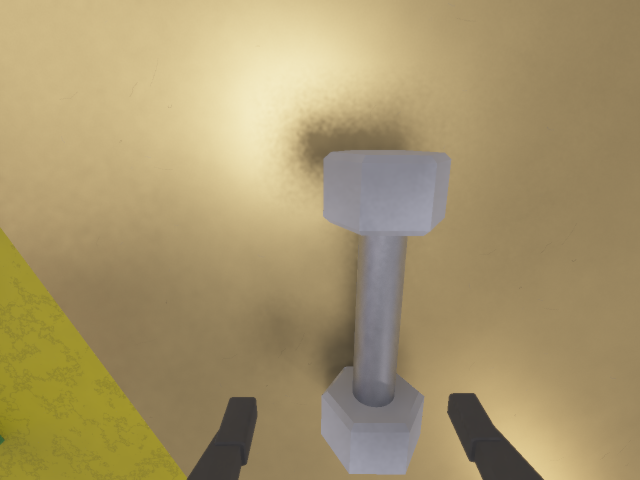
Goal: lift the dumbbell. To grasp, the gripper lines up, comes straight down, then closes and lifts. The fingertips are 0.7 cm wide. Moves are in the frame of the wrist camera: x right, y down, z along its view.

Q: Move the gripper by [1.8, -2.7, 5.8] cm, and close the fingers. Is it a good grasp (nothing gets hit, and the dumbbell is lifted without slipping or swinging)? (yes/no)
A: yes

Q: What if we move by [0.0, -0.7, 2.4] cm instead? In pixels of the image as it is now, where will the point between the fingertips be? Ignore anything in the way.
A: [347, 365]

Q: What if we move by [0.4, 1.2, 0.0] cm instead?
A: [362, 435]
